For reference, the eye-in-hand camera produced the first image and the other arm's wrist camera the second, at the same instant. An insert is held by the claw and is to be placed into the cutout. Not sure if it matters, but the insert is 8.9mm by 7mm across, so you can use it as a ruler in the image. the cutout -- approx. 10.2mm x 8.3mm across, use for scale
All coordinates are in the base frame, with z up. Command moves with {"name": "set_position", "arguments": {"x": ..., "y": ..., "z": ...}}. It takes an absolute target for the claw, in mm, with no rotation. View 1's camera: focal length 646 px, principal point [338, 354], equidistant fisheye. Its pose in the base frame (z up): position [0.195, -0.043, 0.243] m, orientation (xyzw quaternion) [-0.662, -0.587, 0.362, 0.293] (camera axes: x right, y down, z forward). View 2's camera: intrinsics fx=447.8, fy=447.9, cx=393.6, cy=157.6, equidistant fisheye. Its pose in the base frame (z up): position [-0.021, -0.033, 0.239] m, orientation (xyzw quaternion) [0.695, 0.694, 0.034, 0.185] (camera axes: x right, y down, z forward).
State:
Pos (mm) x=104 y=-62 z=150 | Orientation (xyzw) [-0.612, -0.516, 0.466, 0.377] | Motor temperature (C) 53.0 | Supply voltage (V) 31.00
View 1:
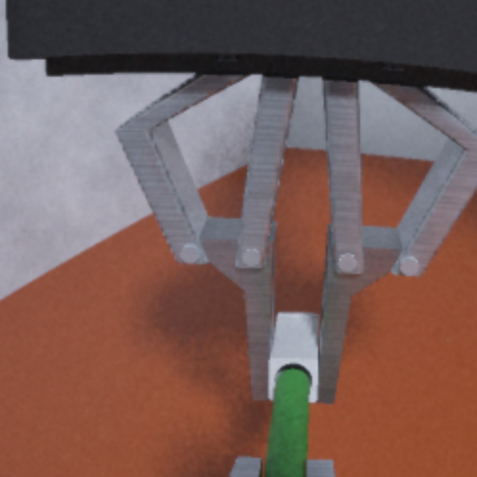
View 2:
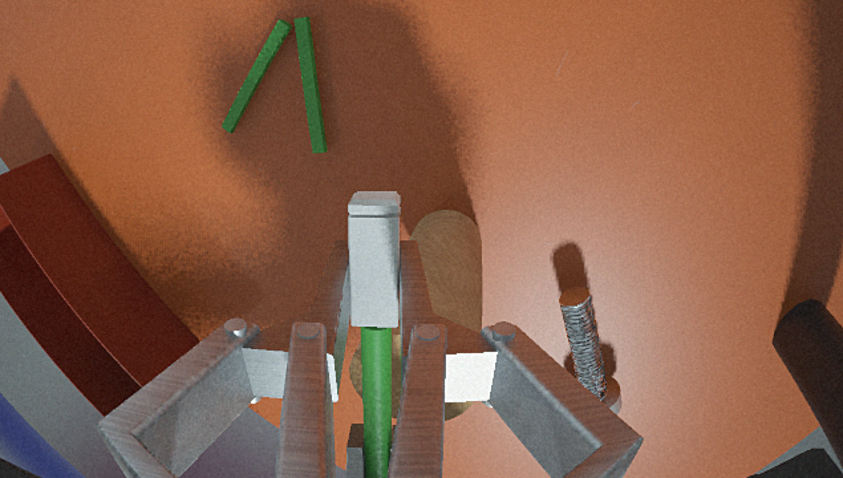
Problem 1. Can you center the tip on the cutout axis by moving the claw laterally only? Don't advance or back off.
{"name": "set_position", "arguments": {"x": 104, "y": -62, "z": 150}}
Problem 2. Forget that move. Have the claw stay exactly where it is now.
{"name": "set_position", "arguments": {"x": 104, "y": -62, "z": 150}}
